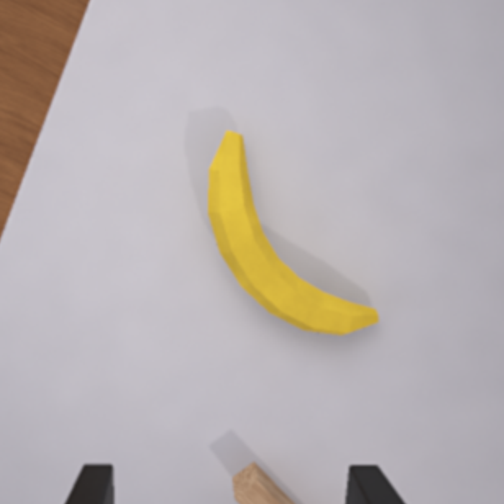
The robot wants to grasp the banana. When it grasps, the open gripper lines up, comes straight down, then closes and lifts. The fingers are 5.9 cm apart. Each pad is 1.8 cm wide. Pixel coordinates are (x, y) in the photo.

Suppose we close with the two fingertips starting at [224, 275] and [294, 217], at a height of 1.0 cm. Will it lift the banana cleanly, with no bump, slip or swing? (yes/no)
yes
